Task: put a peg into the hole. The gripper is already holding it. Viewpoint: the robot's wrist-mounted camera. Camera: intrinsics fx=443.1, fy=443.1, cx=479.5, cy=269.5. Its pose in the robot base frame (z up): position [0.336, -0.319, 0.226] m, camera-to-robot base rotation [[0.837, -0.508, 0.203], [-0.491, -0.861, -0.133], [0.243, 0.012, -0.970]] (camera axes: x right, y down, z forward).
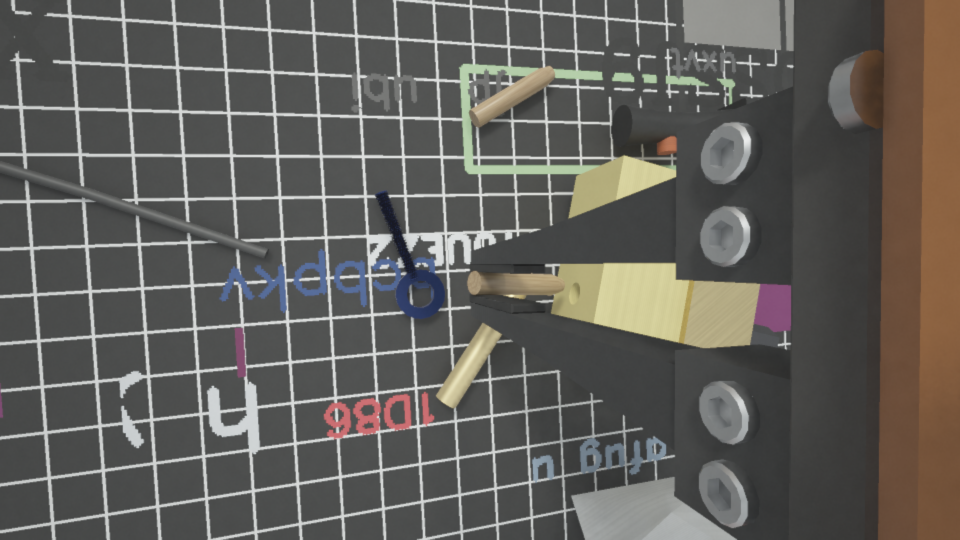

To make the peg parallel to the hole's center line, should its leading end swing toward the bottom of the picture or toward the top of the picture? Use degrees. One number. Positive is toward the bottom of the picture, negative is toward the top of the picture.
7

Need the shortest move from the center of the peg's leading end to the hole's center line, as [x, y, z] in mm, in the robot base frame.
[-1.2, -1.4, 1.5]

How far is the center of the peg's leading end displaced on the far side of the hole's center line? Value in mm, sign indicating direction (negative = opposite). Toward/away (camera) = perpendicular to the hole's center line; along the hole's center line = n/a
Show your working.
Leading end at (559, 285), hole at (574, 293)
Gap along the axis ≈ 5.3 mm
Pushed straight in, it lands at (573, 287)
Its miss has a component of 2.1 px to the far side
Scale that way ≈ 1.3 px/mm
Offset = 2.1 / 1.3 = 1.6 mm
=> 1.6

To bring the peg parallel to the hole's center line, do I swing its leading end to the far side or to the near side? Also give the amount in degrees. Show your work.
If it were straight, the peg would be seen about 66° from end-on
It's seen about 43° from end-on
Its back end leans 66 - 43 = 23° to the near side, so its leading end points to the far side
=> 23° to the near side

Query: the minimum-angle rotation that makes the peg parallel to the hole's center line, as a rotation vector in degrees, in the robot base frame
[-15, -17, -8]

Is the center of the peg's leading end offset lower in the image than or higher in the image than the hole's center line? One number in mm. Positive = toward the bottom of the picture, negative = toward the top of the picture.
-1.8

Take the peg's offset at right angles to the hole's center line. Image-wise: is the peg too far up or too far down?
Too far up

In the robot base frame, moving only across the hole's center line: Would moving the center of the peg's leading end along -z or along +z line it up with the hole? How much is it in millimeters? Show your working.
Move toward the bottom of the picture ≈ 1.8 mm, along [-0.66, -0.75, -0.03]
Move to the far side ≈ -1.6 mm, along [0.02, 0.02, -1.00]
z: 1.8 × -0.03 + -1.6 × -1.0 = 1.5 mm
=> 1.5 mm +z
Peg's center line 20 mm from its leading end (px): (516, 284)
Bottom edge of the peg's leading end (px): (558, 292)
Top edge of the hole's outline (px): (576, 282)
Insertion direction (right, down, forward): [0.95, 0.19, 0.24]
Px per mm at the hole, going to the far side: 1.3
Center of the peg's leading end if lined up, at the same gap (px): (560, 290)
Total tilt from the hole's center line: 24°
